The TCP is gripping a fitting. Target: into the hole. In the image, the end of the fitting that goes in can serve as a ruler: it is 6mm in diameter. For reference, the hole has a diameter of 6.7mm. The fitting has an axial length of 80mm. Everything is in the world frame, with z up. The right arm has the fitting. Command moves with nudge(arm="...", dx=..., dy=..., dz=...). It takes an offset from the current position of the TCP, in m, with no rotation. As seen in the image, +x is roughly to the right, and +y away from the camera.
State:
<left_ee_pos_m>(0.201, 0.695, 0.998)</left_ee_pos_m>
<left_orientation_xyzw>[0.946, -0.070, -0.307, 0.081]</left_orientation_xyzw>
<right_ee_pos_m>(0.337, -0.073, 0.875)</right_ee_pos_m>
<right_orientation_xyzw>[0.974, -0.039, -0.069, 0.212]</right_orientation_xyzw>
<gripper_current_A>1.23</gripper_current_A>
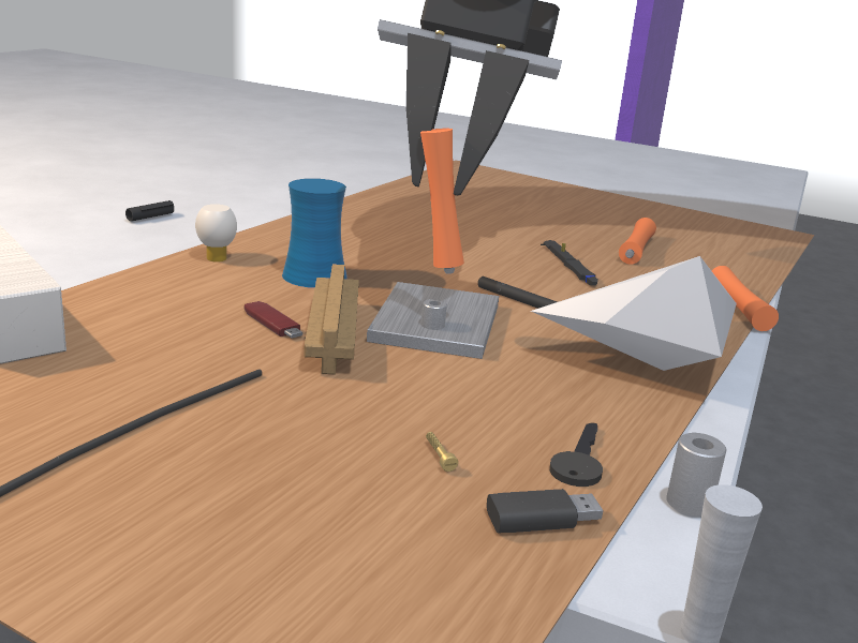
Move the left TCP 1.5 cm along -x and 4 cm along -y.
nudge(arm="left", dx=-0.015, dy=-0.040, dz=0.000)
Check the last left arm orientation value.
[0.946, -0.070, -0.307, 0.081]
